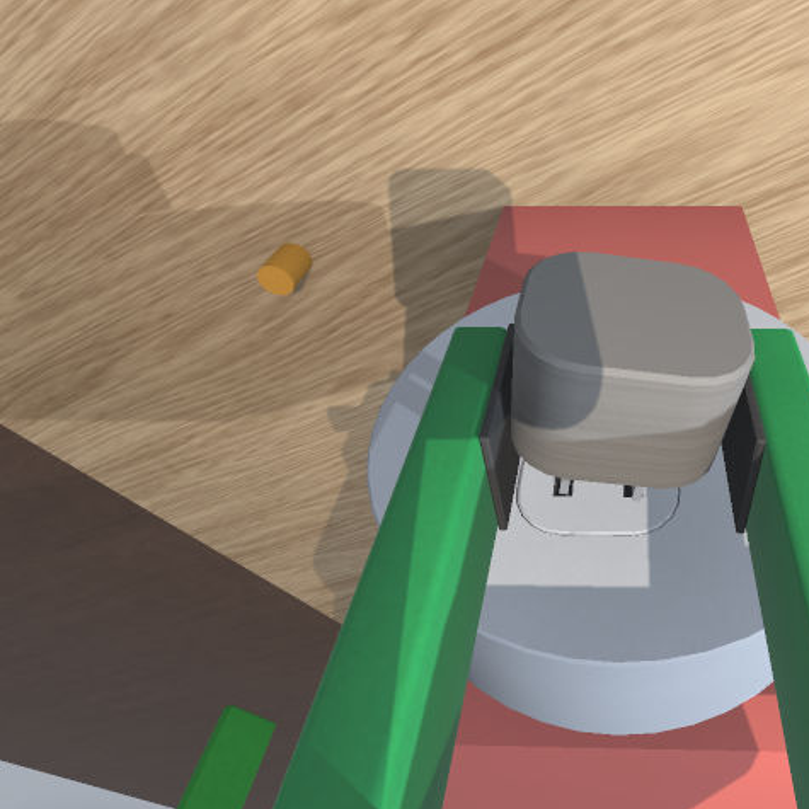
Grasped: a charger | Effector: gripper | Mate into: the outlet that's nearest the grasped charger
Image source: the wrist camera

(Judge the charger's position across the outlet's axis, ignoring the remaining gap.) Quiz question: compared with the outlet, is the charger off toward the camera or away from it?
Toward it
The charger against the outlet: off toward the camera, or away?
toward the camera
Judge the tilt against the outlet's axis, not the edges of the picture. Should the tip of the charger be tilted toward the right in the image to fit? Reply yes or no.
yes
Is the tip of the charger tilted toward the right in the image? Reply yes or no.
no
